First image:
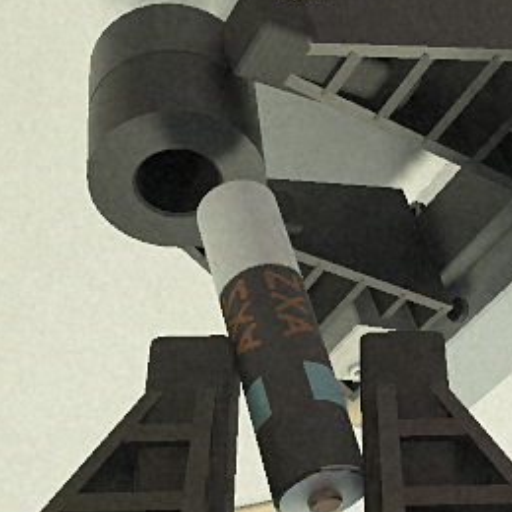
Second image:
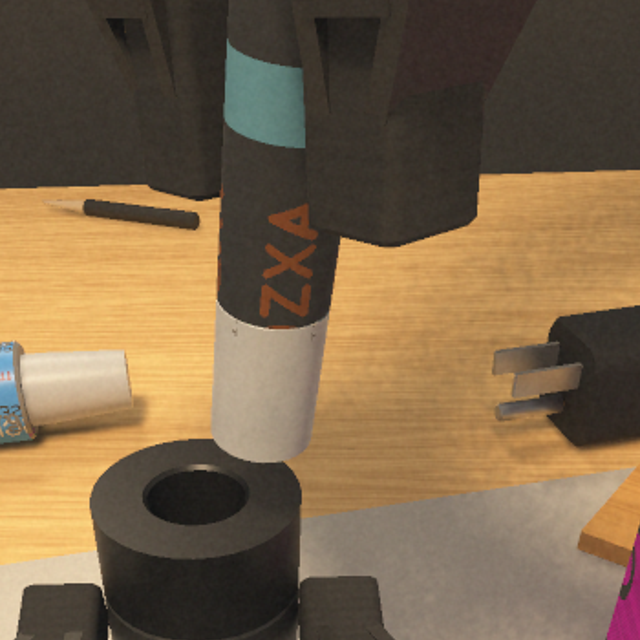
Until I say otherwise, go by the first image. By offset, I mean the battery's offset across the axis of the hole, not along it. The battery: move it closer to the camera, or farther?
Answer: Farther

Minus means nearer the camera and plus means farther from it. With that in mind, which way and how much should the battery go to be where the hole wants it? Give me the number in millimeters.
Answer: +4.3 mm

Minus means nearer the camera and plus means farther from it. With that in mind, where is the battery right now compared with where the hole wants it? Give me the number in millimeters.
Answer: -4.3 mm

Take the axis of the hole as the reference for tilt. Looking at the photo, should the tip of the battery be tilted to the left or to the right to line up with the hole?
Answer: To the right.

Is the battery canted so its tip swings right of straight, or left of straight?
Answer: Left

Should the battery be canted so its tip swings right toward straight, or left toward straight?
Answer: Right

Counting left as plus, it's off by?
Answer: -7.4 mm

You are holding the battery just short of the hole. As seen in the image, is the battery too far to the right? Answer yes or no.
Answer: Yes
